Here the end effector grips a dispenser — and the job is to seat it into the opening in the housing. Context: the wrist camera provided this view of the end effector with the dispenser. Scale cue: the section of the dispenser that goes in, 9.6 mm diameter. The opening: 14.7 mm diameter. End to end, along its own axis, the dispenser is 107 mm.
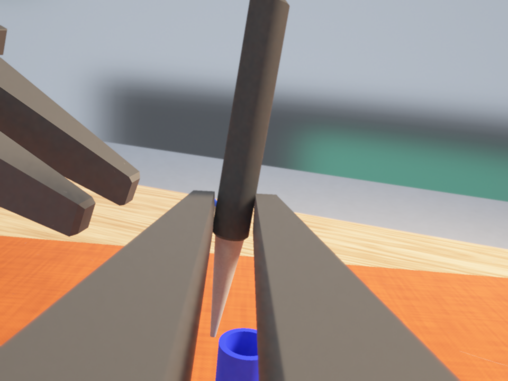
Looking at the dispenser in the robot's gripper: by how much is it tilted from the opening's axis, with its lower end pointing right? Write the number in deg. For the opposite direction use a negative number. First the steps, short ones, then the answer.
Lower end at [212, 335]
50 mm back along its center line: [237, 189]
If it were straight, that would be at [225, 189]
The difference has a component of 12.3 px right
At about 3.23 px/mm, that's 12.3 / 3.23 = 3.8 mm
Its rear end leans asin(3.8 / 50) = 4° that way, so its lower end points left
So: -4

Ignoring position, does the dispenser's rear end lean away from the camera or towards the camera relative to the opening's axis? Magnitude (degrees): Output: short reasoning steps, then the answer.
Lower end at [212, 335]
50 mm back along its center line: [237, 189]
If it were straight, that would be at [225, 189]
The difference has a component of 2.1 px away from the camera
At about 0.75 px/mm, that's 2.1 / 0.75 = 2.8 mm
Its rear end leans asin(2.8 / 50) = 3° that way, so its lower end points towards the camera
So: Away, 3°

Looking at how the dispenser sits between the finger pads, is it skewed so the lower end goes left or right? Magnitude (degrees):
Left, 6°

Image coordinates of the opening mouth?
[247, 343]

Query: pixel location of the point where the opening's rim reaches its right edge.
[269, 345]

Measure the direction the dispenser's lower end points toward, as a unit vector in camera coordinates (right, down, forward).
[-0.17, 0.97, 0.17]

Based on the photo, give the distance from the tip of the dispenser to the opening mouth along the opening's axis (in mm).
1.4 mm

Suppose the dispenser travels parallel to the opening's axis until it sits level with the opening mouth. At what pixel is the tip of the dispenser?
[212, 339]

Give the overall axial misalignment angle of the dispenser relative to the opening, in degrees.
5°
